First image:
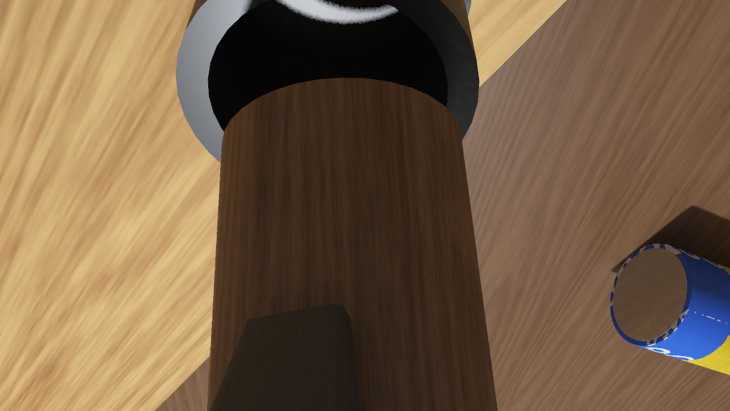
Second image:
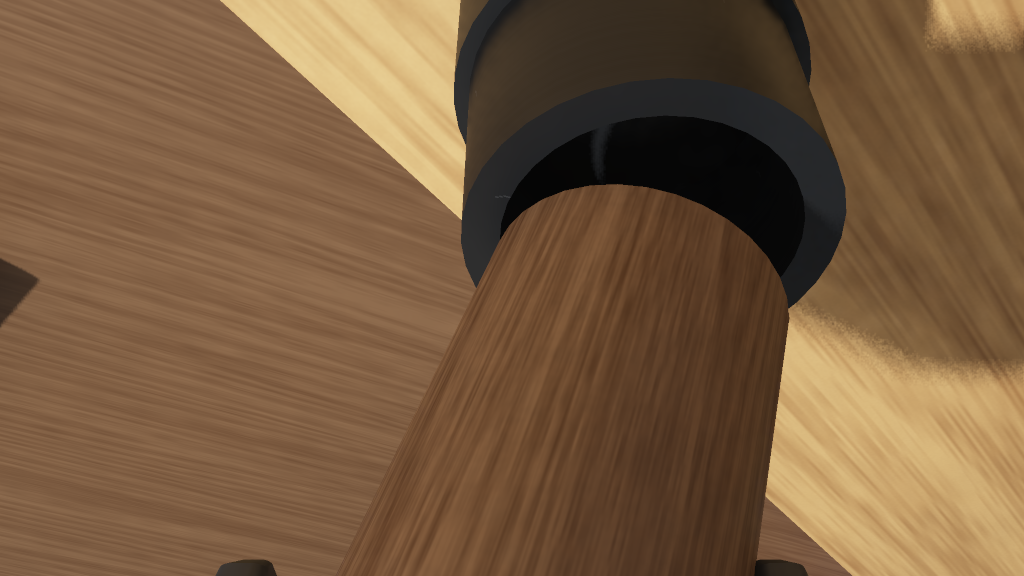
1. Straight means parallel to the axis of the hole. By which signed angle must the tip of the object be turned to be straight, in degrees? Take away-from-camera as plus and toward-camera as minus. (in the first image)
+17°

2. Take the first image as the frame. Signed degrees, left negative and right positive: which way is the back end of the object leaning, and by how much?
+4°

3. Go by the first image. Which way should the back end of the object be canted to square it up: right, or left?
It should be canted left.

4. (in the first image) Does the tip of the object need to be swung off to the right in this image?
Yes.

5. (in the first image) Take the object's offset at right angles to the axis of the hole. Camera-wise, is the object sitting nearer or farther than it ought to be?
farther

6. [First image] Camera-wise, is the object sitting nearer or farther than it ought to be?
farther

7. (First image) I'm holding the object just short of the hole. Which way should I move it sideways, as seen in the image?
Left.

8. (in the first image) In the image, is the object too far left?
No
